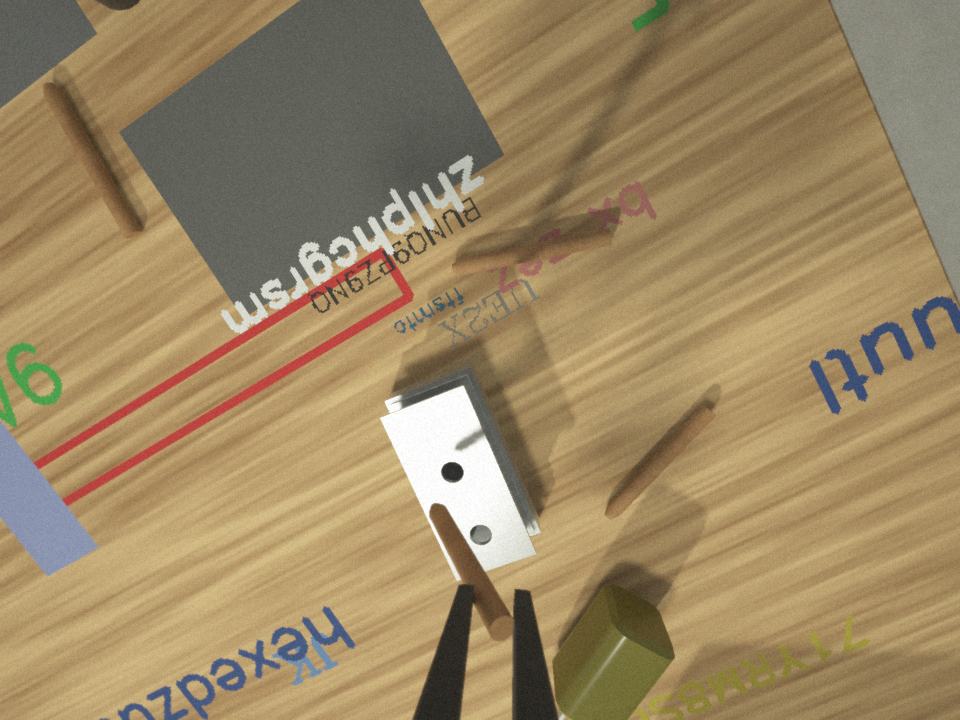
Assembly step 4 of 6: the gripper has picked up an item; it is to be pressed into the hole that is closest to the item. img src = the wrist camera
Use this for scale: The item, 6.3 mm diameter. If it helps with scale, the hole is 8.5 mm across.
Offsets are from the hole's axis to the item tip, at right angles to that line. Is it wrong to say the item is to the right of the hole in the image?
Yes
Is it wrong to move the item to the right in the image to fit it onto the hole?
No
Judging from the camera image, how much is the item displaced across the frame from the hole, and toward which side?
2.5 mm toward the left
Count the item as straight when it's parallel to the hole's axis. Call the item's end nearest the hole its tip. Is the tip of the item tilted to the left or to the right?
The tip is tilted to the left.
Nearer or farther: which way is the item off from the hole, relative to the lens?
Farther
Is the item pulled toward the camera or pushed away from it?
pushed
